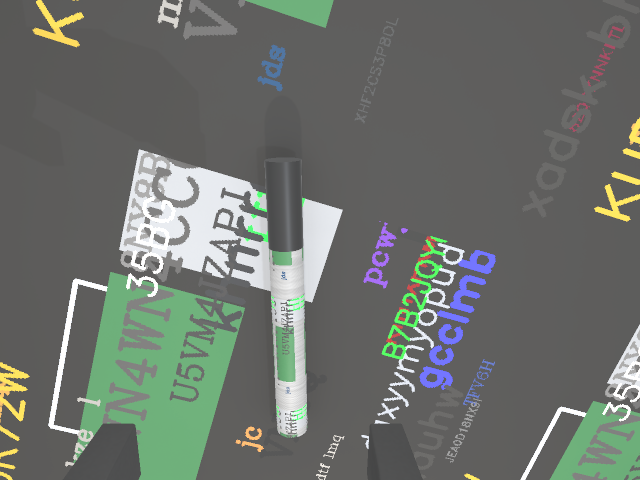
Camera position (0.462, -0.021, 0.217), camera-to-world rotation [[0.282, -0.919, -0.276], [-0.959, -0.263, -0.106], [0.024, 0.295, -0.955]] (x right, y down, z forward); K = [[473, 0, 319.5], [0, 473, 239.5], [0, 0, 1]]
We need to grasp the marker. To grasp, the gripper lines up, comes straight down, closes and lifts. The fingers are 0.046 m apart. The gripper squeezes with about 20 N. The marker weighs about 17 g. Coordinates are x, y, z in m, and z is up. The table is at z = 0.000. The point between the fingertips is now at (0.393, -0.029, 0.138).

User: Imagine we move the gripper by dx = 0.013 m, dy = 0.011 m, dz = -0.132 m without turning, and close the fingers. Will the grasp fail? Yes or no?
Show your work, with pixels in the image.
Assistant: Open fingertips: (217, 214) and (318, 215)
Their height above the table: 0.007 m
Way in: clear.
The fingers overlap it by 0.010 m from their tips.
Width at the pads: 0.016 m
Once gripped, the pads press on it head-on.
Weight: about 17 g
Center of mass: (288, 304), 0.044 m horizontally from the middle of where it's gripped
The pads can hold that.
Answer: No
